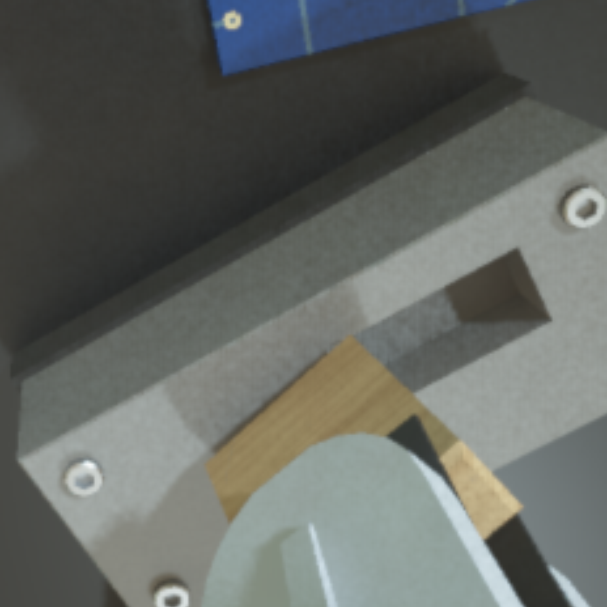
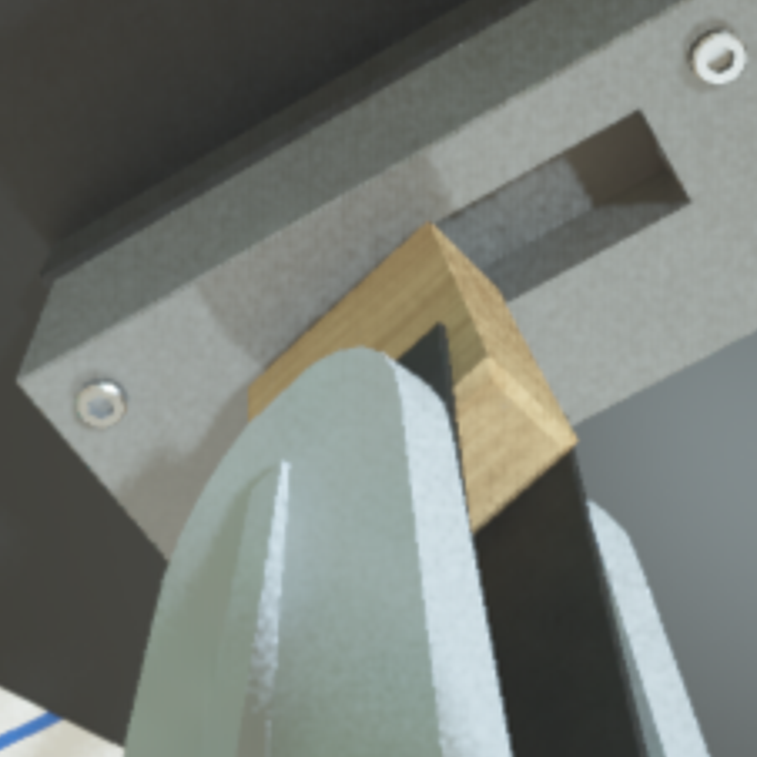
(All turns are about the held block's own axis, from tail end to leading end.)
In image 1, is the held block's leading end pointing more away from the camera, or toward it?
away
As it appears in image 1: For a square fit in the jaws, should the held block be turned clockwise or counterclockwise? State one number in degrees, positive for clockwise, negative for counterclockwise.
-6
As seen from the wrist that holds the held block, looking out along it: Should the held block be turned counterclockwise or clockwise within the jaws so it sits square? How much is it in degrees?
6° counterclockwise
